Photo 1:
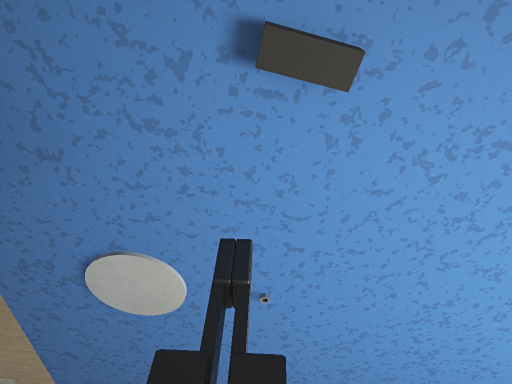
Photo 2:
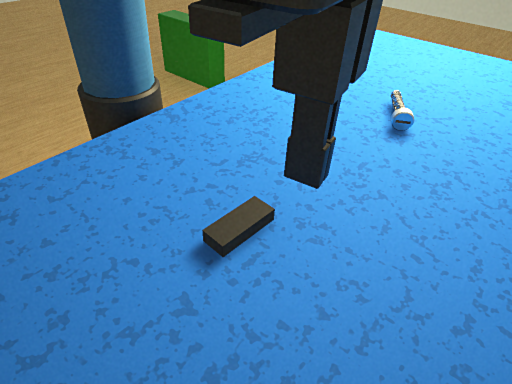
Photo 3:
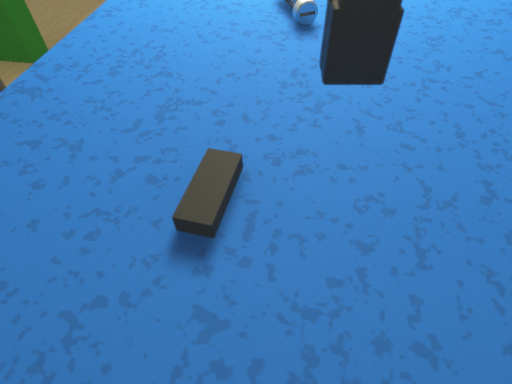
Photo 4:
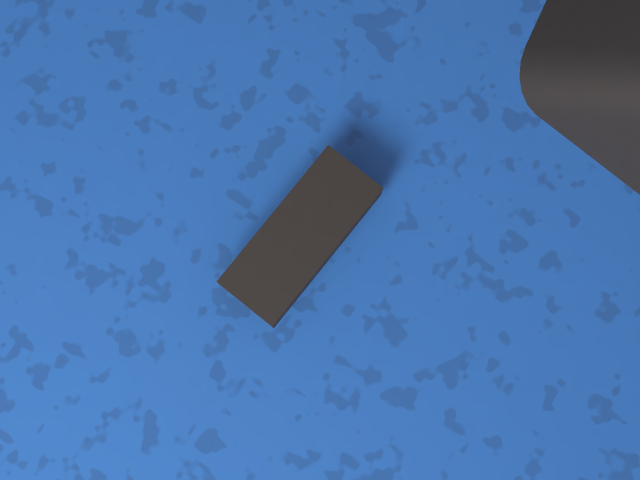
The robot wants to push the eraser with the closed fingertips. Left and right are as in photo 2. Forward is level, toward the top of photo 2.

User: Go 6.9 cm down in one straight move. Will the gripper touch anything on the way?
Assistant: No.
